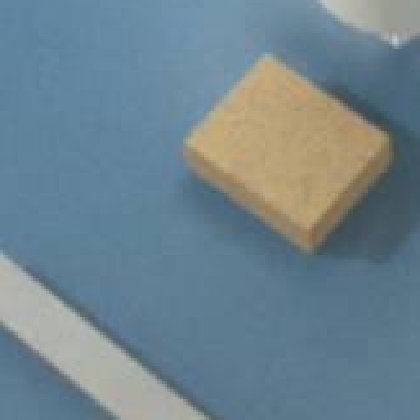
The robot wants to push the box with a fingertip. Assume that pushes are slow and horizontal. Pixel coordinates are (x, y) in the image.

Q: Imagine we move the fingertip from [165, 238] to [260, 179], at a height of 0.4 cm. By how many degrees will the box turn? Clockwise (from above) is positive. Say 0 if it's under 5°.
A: 0
